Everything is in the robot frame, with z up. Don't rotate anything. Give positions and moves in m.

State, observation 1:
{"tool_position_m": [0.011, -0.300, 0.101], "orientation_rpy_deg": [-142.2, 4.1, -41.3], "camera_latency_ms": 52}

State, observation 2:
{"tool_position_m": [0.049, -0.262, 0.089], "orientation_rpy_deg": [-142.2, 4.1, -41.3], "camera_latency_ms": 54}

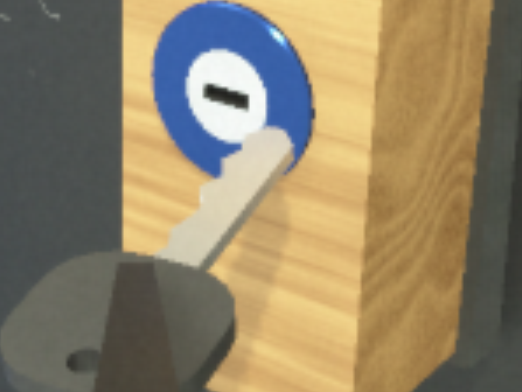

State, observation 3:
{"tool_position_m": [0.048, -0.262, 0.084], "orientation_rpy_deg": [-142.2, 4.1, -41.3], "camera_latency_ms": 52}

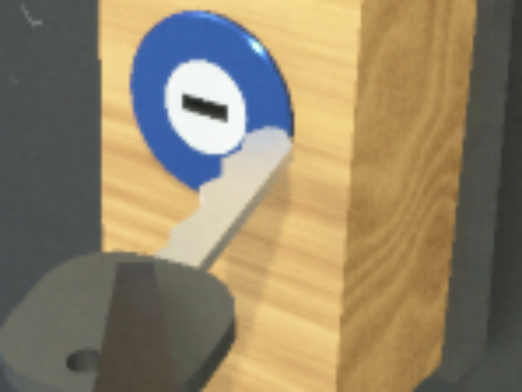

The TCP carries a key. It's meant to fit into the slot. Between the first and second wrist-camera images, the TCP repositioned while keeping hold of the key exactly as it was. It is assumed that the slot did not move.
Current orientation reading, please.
[-142.2, 4.1, -41.3]
